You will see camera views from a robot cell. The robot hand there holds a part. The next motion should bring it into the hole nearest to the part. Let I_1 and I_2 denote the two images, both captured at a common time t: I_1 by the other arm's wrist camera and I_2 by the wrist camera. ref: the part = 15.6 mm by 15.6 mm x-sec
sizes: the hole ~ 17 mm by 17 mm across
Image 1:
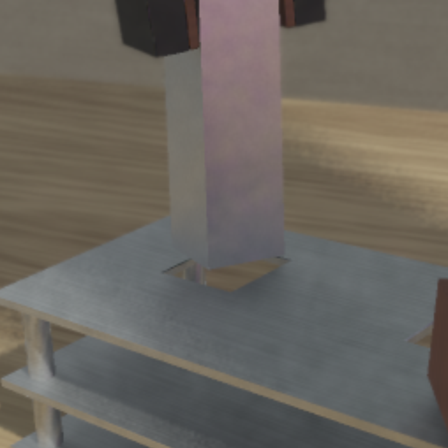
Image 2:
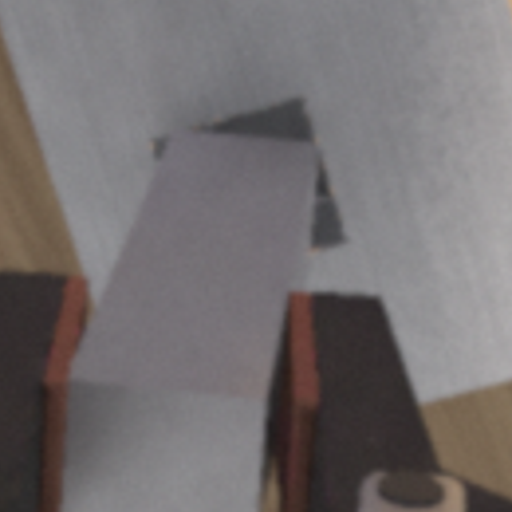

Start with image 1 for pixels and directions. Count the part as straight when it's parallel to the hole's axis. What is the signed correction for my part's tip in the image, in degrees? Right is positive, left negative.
3°
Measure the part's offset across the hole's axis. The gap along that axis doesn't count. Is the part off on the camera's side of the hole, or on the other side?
the other side
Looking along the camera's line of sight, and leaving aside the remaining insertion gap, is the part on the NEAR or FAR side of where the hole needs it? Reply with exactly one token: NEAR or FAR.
FAR
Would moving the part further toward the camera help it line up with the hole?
Yes
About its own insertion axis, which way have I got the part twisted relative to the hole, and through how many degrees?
Clockwise, through 21 degrees.
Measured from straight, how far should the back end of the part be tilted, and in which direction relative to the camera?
3°, toward the camera
